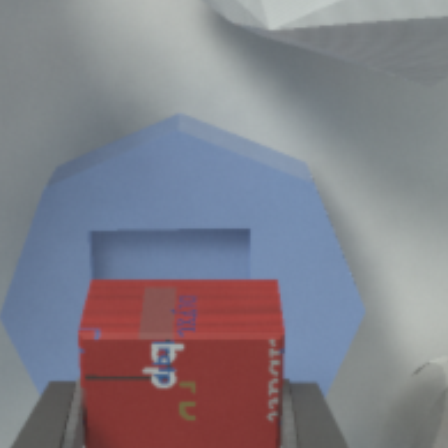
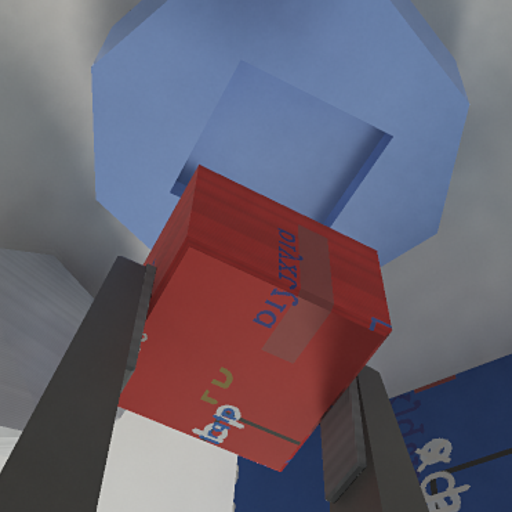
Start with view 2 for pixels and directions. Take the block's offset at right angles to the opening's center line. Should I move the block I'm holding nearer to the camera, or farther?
I should move it nearer.

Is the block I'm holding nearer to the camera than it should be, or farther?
It's farther than it should be.

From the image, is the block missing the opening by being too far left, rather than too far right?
Yes

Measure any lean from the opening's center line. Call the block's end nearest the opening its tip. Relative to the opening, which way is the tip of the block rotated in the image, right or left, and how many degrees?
Left, 2 degrees

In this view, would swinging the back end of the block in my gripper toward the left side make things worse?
No

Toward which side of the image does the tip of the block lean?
Left

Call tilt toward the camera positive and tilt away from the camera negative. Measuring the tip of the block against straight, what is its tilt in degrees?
-4°

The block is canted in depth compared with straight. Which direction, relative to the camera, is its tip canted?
Away from the camera

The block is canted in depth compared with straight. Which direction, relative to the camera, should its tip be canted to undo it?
Toward the camera
